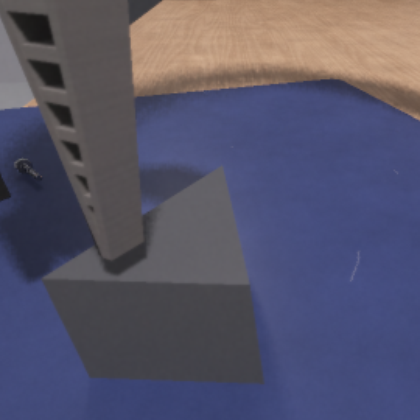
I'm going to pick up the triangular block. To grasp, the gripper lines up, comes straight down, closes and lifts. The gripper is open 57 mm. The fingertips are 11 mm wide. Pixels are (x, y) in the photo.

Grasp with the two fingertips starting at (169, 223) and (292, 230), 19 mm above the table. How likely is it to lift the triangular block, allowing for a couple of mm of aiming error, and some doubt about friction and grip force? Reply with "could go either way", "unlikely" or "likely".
likely
